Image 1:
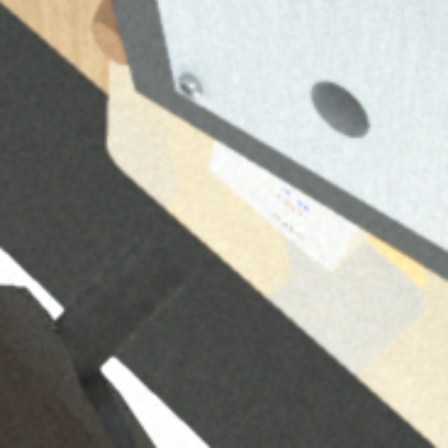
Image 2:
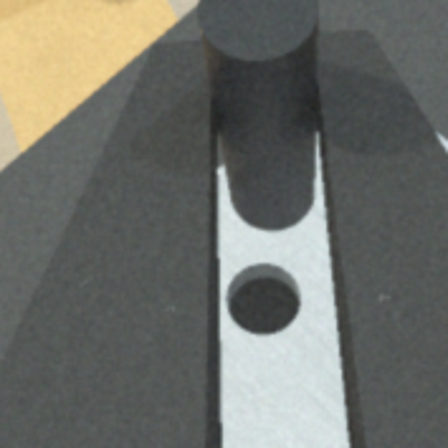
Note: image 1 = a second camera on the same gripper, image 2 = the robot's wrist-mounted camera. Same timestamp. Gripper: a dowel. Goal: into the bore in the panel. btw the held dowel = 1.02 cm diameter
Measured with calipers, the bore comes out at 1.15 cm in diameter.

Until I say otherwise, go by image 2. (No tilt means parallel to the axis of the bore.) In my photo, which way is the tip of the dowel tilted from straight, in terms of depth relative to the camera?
Away from the camera

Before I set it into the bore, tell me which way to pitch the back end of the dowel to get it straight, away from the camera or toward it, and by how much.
Away from the camera by 1.7°
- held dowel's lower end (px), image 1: [159, 262]
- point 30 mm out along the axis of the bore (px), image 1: [209, 234]
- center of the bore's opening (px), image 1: [339, 109]
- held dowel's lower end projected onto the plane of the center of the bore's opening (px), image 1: [330, 99]
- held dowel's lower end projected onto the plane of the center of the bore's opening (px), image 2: [278, 297]
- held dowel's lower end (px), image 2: [272, 191]

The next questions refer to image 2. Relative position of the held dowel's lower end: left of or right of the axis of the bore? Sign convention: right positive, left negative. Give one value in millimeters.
2.2

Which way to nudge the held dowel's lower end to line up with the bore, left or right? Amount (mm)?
2.2 mm left
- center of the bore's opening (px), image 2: [263, 298]
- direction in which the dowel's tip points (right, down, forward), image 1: [0.70, -0.68, 0.22]
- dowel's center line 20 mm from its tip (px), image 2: [266, 114]
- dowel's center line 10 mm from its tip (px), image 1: [113, 307]
